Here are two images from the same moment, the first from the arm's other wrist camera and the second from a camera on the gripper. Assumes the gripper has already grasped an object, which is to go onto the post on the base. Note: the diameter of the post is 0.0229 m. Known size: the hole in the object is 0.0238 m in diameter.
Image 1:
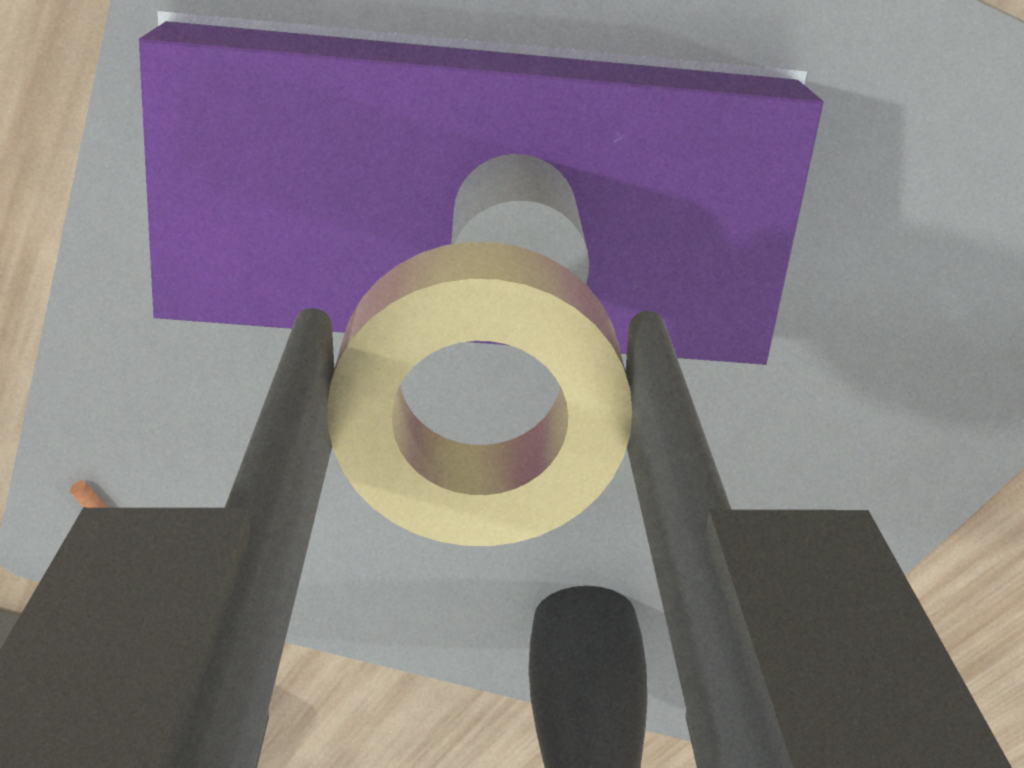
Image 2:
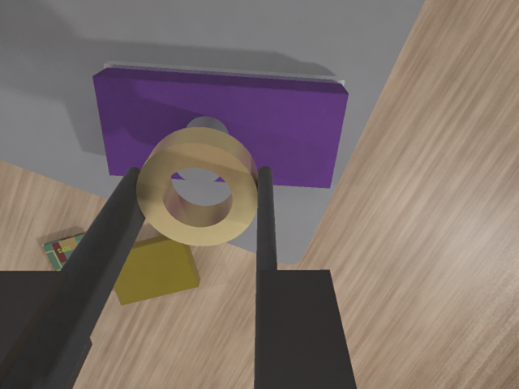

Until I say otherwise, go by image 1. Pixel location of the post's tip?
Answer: [519, 267]
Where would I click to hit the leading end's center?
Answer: [480, 374]
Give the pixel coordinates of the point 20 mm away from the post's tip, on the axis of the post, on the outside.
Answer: [523, 316]
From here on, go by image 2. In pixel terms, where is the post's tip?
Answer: [198, 162]
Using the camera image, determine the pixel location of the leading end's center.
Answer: [203, 179]
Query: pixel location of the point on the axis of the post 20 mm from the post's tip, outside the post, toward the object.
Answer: [191, 184]
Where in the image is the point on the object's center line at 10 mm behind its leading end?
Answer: [199, 192]
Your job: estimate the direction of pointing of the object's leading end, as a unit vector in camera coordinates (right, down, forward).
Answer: [0.01, -0.52, 0.85]
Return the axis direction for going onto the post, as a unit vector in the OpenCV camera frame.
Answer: [0.01, -0.52, 0.85]
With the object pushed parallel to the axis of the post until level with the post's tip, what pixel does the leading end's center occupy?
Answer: [211, 149]
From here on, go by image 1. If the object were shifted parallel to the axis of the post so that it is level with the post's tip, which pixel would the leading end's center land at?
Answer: [480, 302]
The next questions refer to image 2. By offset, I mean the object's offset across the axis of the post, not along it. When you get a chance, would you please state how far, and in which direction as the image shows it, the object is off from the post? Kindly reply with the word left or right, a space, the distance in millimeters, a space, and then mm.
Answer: right 4 mm
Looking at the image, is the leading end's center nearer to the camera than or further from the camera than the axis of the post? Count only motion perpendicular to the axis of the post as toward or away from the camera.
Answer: nearer
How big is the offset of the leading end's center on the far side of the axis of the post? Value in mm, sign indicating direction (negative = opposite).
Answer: -8
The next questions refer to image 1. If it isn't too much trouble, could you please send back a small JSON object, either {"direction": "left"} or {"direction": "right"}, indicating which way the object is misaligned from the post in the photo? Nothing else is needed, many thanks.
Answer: {"direction": "left"}
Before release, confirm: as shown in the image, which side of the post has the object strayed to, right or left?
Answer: Left
